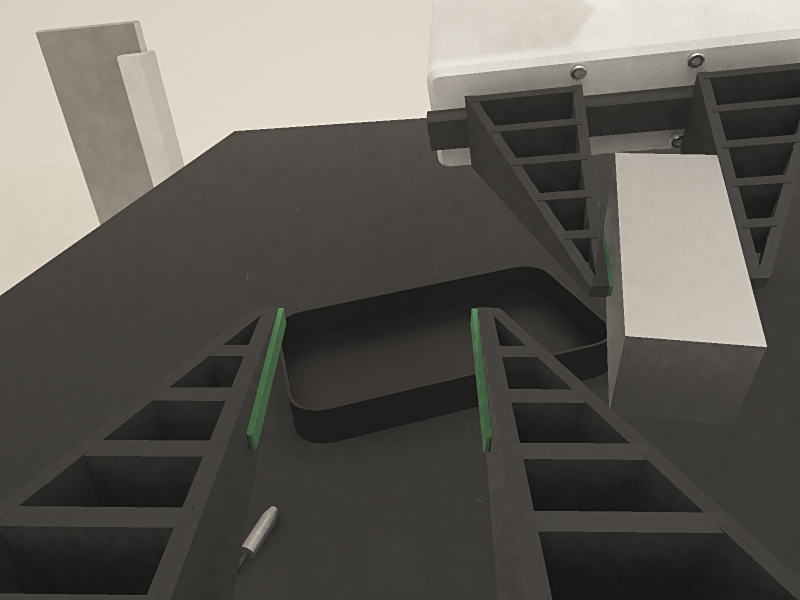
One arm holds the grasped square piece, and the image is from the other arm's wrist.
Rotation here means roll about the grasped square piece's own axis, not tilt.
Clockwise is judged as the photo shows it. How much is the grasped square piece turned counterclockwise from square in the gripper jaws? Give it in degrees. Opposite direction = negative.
-3
